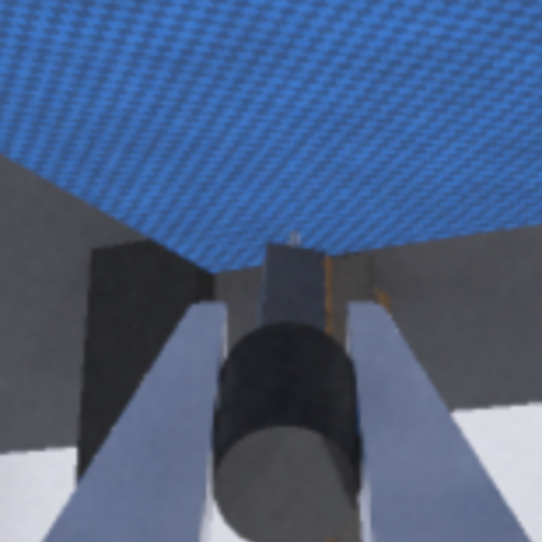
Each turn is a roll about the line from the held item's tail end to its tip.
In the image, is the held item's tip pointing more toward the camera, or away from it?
Away
